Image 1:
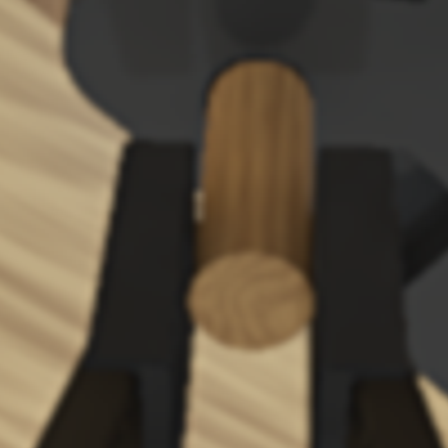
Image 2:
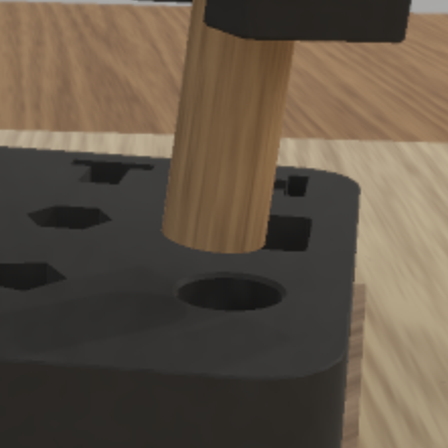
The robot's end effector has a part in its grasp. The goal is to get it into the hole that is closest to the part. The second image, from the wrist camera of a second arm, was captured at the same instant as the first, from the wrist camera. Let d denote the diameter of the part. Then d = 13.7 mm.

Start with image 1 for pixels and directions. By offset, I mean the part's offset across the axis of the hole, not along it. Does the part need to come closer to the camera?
No.
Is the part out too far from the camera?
No
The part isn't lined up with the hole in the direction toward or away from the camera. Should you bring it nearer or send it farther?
Farther
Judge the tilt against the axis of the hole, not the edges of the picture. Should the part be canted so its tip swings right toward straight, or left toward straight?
Left
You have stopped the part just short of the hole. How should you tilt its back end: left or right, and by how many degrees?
Right, 3.8°
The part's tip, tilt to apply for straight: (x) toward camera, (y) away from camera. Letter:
y
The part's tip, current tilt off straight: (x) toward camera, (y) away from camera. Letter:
x
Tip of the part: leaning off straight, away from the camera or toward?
Toward
